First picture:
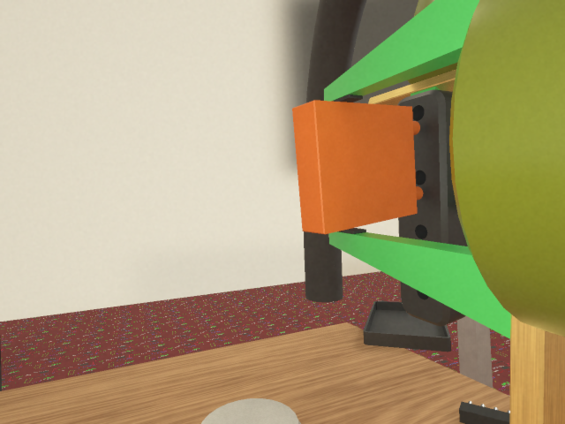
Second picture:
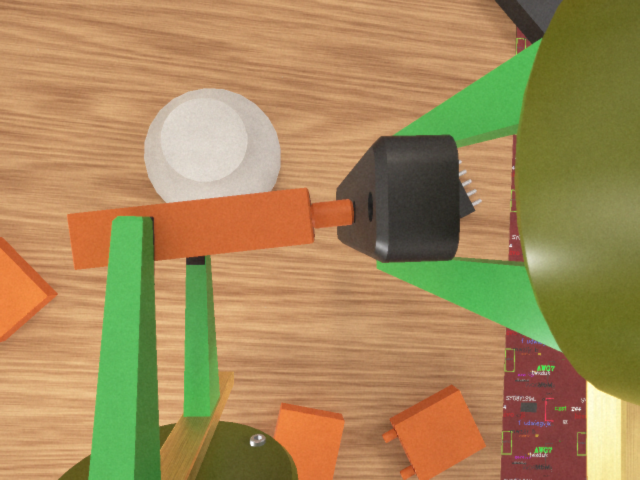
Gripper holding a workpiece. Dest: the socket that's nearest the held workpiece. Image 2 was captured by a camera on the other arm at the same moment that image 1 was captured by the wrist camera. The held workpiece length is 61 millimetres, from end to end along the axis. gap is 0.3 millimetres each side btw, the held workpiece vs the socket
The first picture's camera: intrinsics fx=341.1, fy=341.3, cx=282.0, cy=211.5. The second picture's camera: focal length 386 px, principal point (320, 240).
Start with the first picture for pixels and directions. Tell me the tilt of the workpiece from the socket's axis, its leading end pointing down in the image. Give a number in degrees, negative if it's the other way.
-1.1

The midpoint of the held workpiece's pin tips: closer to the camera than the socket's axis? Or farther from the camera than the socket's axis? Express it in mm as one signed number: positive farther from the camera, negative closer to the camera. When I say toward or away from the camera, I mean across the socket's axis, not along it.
-1.2

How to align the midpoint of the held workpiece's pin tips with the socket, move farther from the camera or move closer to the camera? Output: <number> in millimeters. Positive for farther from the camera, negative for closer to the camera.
1.2

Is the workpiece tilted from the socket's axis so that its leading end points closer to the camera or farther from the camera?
farther

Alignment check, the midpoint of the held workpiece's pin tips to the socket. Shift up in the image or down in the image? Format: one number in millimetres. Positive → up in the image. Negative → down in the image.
6.6

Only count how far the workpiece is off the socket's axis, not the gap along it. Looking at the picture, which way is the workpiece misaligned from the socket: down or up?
Down
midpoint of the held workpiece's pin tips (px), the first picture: (416, 160)
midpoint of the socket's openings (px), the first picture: (418, 145)
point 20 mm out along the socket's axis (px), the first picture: (386, 146)
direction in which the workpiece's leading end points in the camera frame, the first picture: [0.82, -0.13, 0.56]
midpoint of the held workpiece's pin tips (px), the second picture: (347, 213)
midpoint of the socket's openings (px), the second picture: (361, 209)
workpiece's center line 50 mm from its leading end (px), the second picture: (162, 234)
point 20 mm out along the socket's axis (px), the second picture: (281, 211)
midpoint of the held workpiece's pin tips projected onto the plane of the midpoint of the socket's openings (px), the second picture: (357, 213)
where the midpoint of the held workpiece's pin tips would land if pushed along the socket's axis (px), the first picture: (420, 160)
